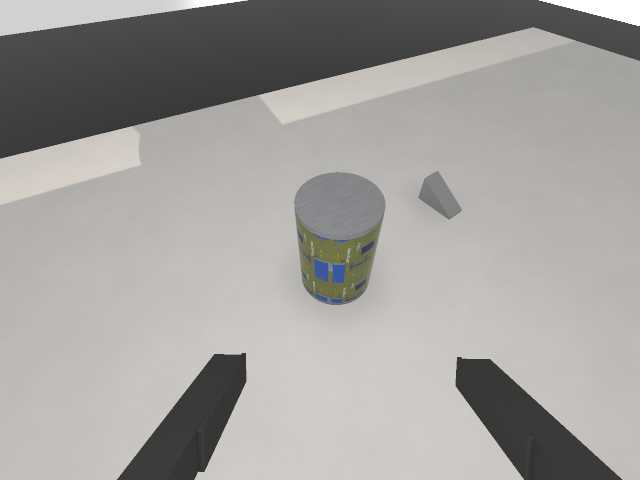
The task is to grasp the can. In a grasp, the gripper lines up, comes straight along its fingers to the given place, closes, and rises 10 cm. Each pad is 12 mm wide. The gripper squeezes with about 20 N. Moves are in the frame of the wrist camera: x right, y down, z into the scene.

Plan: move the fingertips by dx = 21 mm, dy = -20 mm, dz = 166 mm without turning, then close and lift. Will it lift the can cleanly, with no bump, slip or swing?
No

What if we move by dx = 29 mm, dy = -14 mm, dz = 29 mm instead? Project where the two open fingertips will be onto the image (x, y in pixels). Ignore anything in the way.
[321, 312] and [489, 315]

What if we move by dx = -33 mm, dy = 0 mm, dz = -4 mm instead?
[157, 371] and [372, 375]

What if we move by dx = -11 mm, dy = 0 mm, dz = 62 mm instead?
[253, 322] and [389, 324]

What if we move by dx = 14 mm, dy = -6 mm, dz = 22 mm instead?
[288, 334] and [464, 337]
